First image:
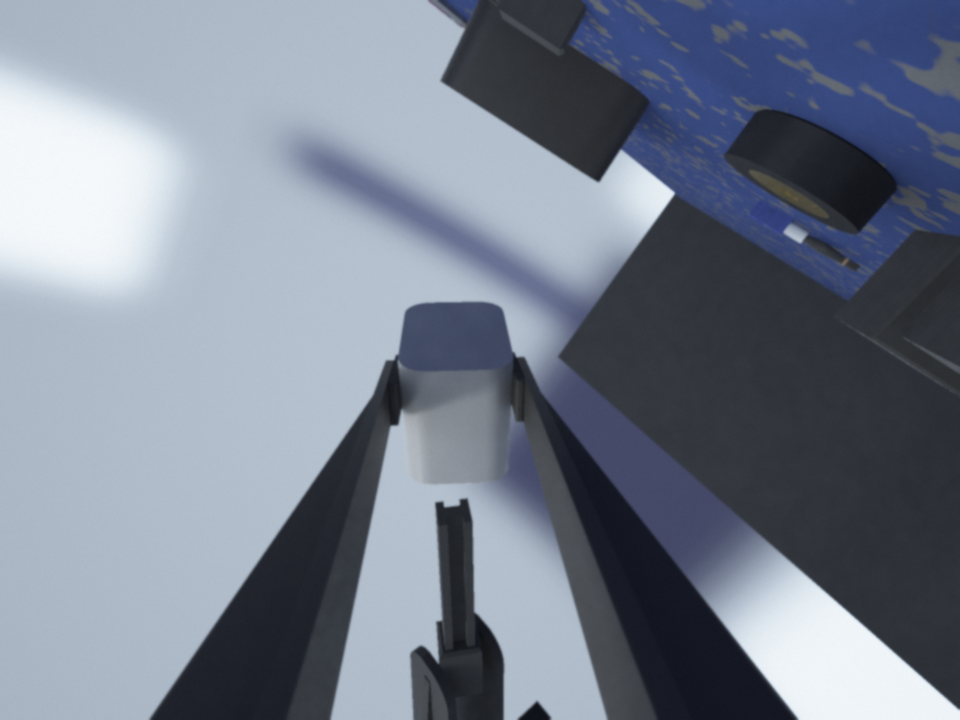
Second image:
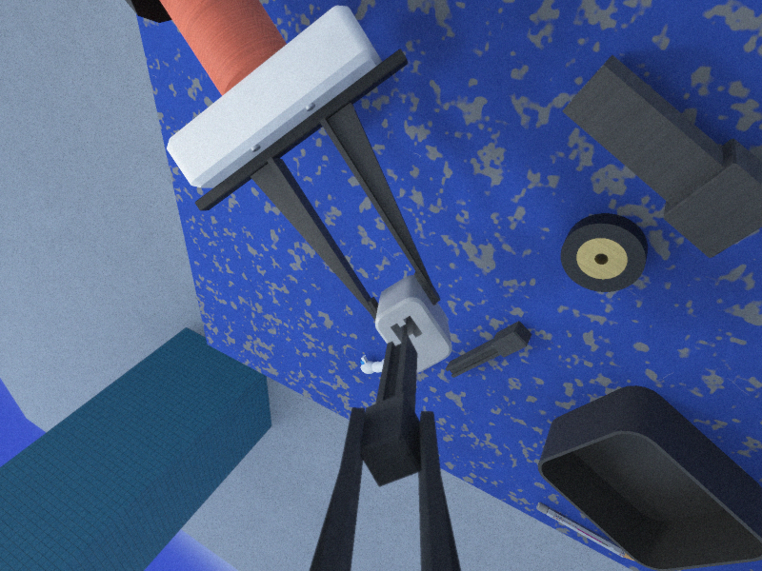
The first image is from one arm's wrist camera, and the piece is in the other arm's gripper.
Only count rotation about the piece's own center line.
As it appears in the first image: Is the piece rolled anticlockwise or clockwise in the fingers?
Clockwise

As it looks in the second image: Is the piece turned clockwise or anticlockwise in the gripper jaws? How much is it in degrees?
29 degrees anticlockwise

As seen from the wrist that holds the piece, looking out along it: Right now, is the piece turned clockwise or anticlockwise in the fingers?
Anticlockwise

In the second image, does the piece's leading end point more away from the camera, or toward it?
Away
